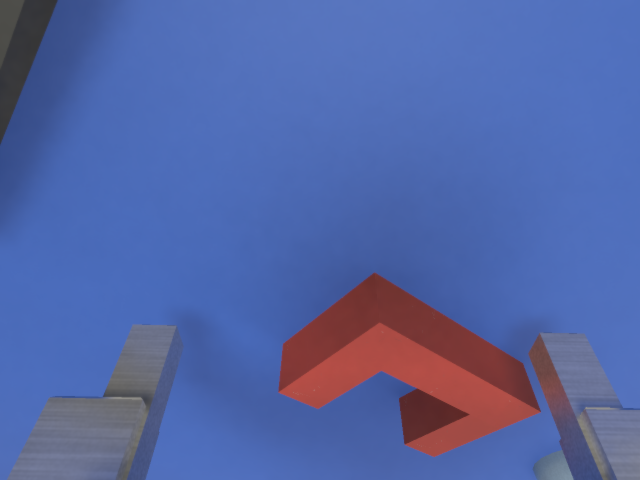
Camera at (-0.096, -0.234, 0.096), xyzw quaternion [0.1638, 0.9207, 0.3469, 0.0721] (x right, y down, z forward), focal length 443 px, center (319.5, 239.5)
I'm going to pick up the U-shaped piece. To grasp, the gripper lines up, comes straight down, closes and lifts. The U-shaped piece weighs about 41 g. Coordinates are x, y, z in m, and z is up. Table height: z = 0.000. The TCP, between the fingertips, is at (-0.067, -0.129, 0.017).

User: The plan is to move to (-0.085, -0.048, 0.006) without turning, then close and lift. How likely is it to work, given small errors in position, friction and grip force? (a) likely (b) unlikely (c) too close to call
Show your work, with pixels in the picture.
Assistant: Open fingertips: (330, 417) and (580, 422)
Their height above the table: 0.006 m
Way in: clear.
The fingers overlap it by 0.013 m from their tips.
They meet a corner or a slope.
That's too steep for friction to hold.
Answer: b

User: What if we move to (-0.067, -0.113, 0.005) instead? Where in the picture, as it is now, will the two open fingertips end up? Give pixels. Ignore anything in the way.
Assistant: (215, 333) and (523, 339)
